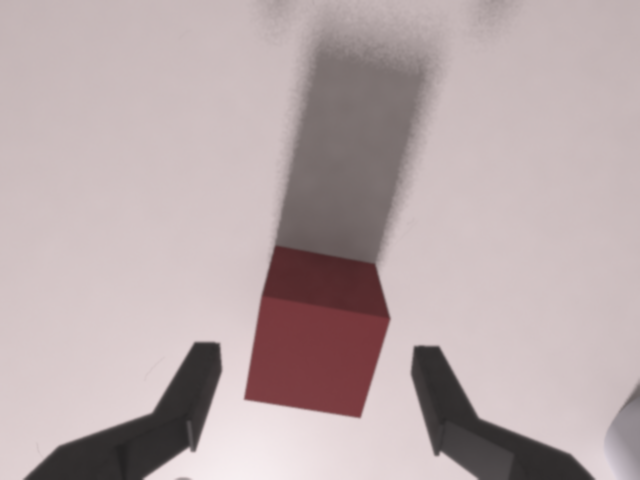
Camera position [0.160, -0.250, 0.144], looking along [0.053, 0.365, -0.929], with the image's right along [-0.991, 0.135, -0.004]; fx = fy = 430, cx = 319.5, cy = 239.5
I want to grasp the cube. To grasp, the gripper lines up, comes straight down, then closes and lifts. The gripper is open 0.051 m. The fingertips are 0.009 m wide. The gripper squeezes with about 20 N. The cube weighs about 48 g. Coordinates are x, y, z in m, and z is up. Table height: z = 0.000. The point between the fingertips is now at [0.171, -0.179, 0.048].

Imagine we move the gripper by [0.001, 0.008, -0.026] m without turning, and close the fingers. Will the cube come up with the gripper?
Yes

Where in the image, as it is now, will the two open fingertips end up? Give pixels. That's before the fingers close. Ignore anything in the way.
[241, 326] and [395, 329]

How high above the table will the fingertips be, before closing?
0.022 m

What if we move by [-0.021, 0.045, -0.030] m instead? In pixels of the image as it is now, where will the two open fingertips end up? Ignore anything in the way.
[320, 400] and [458, 402]

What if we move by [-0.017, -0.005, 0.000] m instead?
[281, 334] and [475, 337]

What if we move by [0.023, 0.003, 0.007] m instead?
[129, 393] and [326, 396]

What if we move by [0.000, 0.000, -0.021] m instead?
[236, 314] and [398, 317]

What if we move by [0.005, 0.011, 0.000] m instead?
[213, 390] and [396, 393]
